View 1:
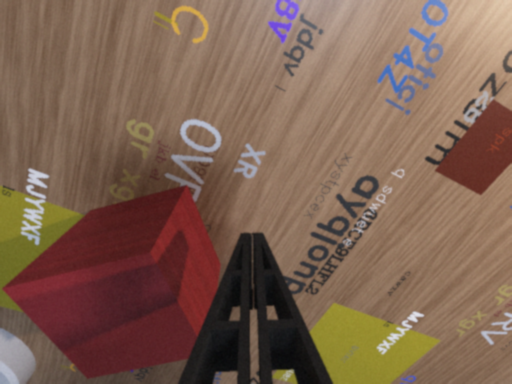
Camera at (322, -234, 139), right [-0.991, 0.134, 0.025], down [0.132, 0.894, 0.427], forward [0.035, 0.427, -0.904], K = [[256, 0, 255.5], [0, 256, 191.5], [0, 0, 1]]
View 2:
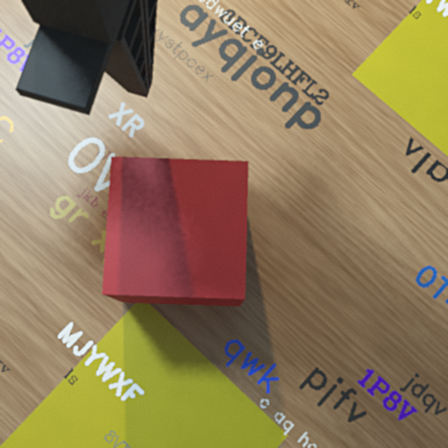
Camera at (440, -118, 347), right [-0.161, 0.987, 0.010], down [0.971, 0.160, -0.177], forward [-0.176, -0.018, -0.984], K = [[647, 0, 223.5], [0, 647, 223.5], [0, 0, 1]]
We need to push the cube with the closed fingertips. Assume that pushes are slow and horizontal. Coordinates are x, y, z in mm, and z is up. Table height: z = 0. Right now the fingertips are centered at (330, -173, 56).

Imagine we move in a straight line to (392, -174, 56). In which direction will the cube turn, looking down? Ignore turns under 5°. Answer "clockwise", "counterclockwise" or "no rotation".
counterclockwise

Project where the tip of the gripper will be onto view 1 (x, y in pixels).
(98, 260)

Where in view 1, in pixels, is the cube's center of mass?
(141, 273)

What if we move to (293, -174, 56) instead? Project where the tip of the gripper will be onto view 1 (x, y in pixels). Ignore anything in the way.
(344, 228)

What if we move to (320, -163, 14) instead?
(270, 209)

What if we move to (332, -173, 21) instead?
(247, 202)
